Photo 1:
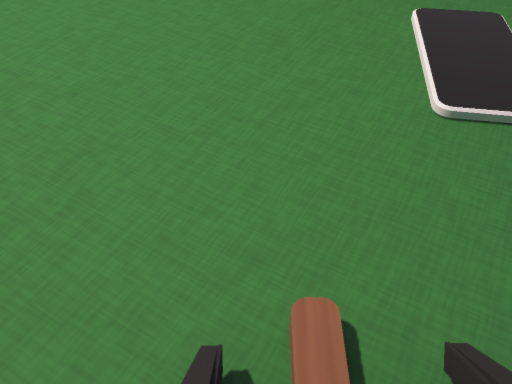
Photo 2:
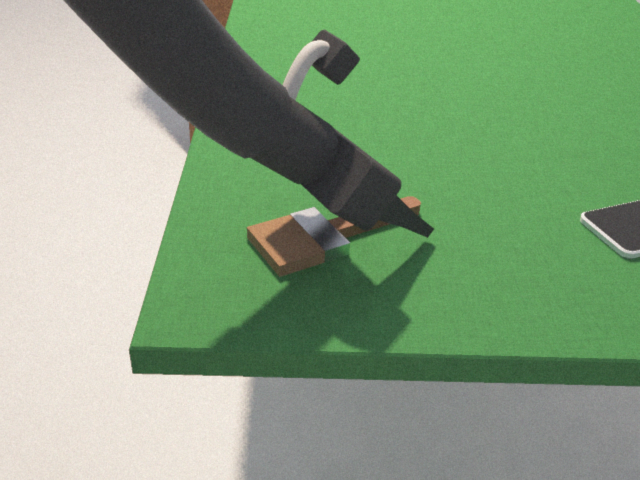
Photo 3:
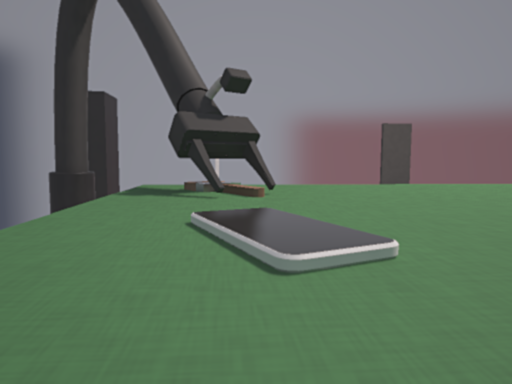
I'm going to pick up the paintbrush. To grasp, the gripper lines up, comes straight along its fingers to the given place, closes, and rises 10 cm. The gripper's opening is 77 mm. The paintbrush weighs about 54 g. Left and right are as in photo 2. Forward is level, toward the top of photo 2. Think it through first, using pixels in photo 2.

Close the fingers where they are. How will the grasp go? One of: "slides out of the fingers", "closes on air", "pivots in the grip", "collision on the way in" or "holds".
Open fingertips: (379, 191) and (427, 229)
Their height above the table: 9 mm
Way in: clear.
The fingers overlap it by 10 mm from their tips.
Width at the pads: 17 mm
Once gripped, the pads press on it head-on.
Weight: about 54 g
Center of mass: (324, 232)
The pads can hold that.
Answer: holds
